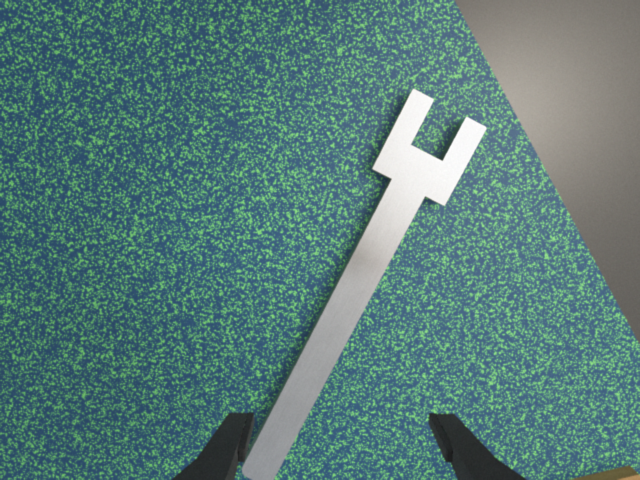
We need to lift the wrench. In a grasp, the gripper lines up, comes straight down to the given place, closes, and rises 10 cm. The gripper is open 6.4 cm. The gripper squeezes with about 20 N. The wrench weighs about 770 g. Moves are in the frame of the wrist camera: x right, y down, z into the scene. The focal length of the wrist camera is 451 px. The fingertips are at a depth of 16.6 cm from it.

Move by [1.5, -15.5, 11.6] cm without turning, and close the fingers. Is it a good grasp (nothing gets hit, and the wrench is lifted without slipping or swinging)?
No.

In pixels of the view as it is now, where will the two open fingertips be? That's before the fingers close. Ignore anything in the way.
[304, 96] and [407, 97]
